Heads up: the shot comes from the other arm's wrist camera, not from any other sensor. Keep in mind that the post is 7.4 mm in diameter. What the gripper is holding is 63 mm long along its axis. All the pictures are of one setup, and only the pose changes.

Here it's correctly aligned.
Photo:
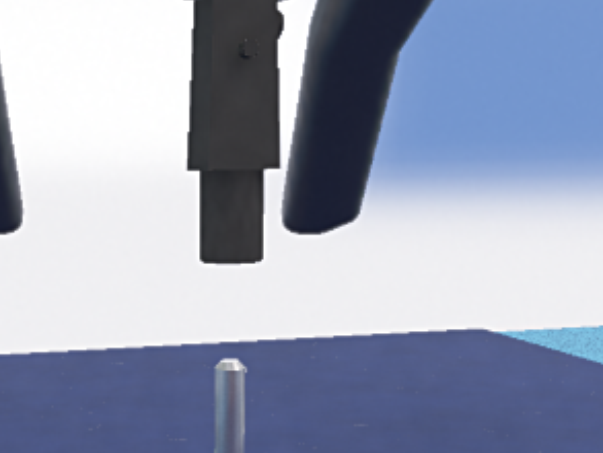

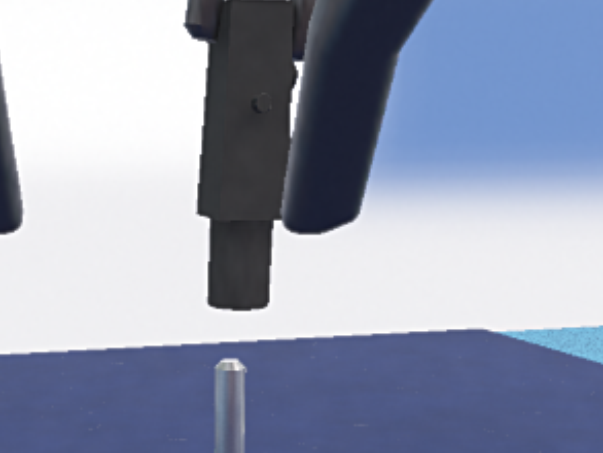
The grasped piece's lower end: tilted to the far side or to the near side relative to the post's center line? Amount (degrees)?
Far side, 2°
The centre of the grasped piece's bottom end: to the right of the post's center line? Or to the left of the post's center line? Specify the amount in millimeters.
Right, 1.7 mm

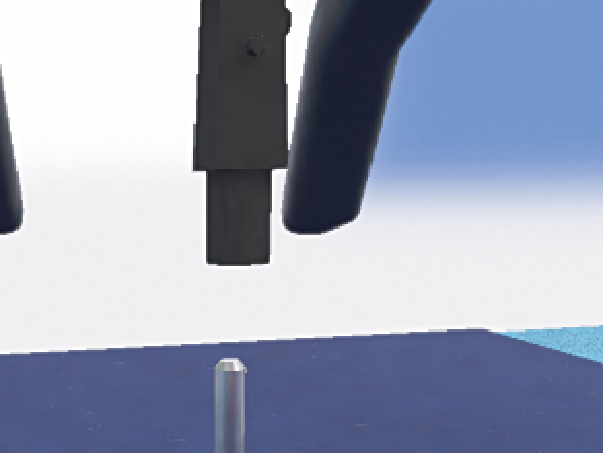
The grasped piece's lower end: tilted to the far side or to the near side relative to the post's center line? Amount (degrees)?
Near side, 1°
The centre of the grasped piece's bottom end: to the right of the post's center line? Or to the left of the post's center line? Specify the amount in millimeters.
Right, 1.5 mm

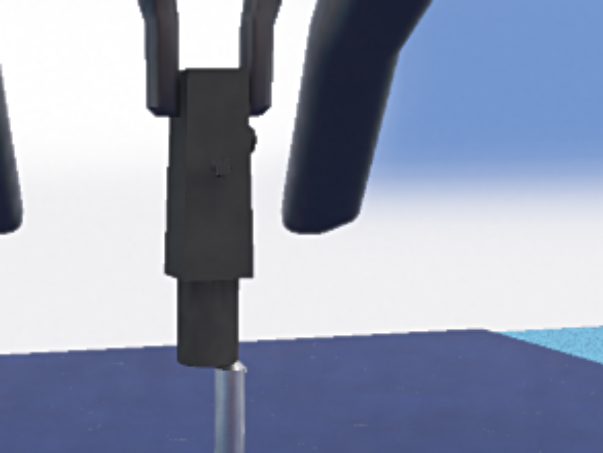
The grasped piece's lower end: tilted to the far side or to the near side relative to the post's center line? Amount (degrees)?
0°
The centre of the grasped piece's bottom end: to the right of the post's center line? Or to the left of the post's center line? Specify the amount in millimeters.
Left, 5.5 mm

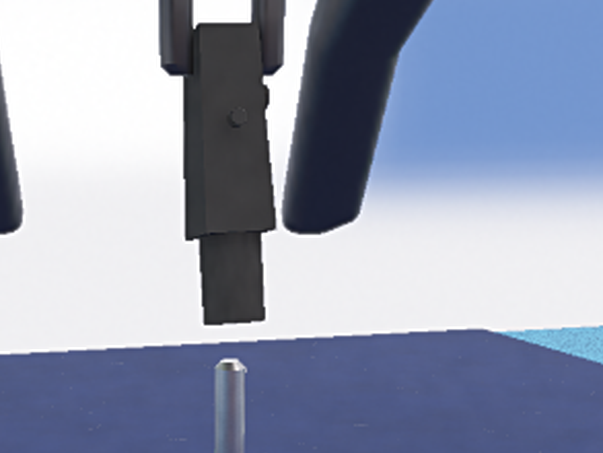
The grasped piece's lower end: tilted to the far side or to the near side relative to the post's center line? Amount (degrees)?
Near side, 8°
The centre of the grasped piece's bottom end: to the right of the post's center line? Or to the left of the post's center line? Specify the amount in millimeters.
Right, 0.9 mm

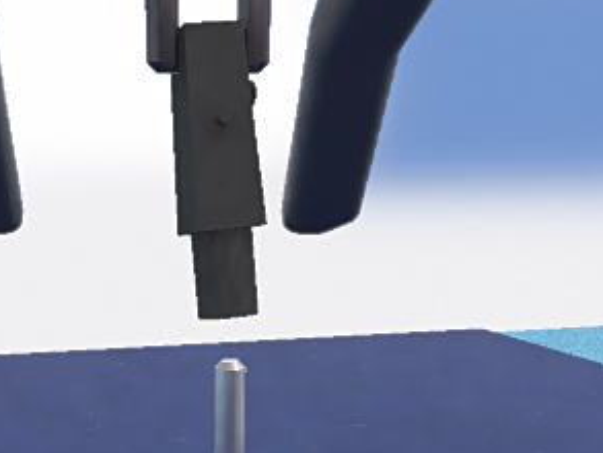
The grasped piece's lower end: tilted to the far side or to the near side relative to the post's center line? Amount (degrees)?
Near side, 5°
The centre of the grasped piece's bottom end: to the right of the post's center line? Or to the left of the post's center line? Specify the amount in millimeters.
Left, 0.6 mm

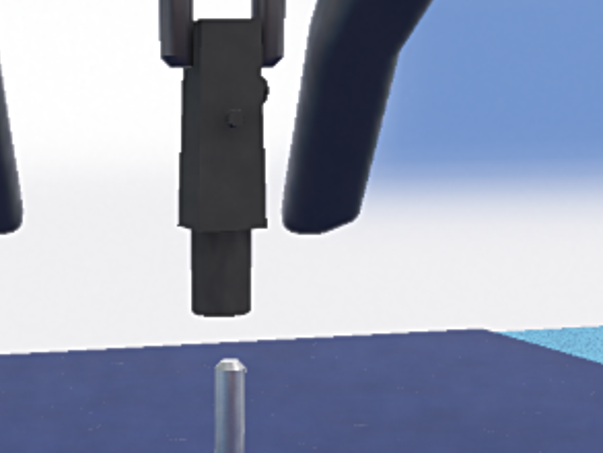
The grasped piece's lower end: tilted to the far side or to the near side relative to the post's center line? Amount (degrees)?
Far side, 2°
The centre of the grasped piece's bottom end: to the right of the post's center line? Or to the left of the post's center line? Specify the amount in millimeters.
Left, 2.3 mm

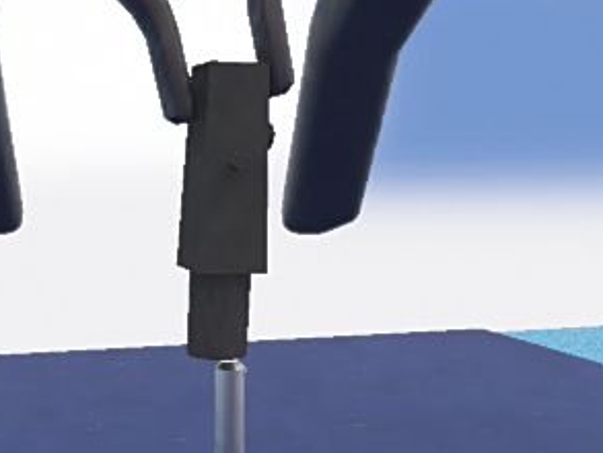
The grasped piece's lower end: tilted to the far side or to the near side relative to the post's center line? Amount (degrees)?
Far side, 1°
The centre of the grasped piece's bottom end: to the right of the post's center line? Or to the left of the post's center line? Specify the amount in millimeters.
Left, 3.3 mm
